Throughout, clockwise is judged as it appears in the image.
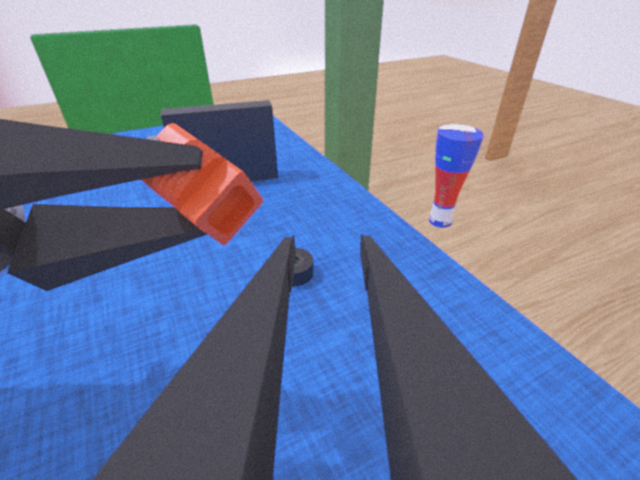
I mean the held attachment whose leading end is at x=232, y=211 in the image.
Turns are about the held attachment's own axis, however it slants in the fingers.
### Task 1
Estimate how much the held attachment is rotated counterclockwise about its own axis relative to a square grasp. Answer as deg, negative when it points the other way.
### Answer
9
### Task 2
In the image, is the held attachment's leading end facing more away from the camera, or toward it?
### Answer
toward
